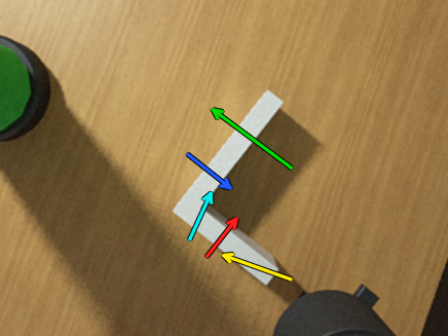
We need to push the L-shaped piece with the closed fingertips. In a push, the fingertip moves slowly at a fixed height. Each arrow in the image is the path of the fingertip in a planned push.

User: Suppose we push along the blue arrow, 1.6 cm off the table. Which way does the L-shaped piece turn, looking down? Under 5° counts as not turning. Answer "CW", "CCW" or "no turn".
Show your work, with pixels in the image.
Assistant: The push goes from [188, 154] to [230, 187].
In the image, it goes mostly right.
The center of mass is at [229, 188].
The push's line passes through the center of mass.
Pushing right, through the center of mass, slides it with almost no turn.
Answer: no turn
